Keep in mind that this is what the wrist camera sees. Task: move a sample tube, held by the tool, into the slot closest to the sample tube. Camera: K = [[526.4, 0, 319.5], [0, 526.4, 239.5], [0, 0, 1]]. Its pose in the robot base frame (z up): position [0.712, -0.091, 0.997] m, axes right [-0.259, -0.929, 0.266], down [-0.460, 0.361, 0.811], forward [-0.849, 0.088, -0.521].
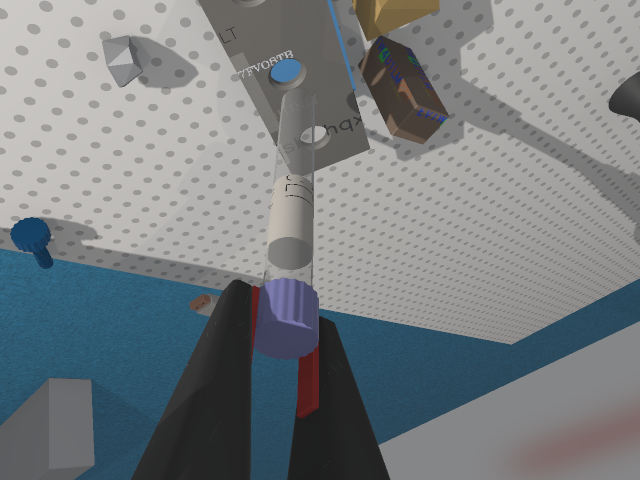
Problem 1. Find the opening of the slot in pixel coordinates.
[287, 74]

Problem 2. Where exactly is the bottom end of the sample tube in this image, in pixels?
[298, 101]

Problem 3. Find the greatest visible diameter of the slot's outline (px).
32 px

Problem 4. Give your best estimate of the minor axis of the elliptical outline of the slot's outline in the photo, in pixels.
25 px

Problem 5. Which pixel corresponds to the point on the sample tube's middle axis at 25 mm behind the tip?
[296, 142]

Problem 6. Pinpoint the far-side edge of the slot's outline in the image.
[291, 86]

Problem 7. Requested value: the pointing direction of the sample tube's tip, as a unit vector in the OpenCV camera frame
[0.00, -0.69, 0.72]

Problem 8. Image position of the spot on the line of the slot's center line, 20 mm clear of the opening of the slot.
[300, 111]

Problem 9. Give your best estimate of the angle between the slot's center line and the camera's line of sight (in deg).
41.0°

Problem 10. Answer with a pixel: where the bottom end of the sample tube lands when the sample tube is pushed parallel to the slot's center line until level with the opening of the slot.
[285, 66]

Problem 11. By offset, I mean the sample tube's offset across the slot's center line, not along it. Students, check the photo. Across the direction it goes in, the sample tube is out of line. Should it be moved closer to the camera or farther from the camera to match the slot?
Farther

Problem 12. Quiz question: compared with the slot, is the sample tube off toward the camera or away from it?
Toward it

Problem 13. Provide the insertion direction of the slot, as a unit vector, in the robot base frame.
[0.00, 0.00, -1.00]

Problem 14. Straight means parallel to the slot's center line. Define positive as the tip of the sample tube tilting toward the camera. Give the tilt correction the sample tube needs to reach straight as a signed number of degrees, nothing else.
16.8

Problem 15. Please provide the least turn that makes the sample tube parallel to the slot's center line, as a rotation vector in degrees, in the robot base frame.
[11, -17, 0]

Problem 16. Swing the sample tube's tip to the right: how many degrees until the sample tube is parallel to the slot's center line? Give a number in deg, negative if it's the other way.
-11.5

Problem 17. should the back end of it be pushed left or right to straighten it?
right
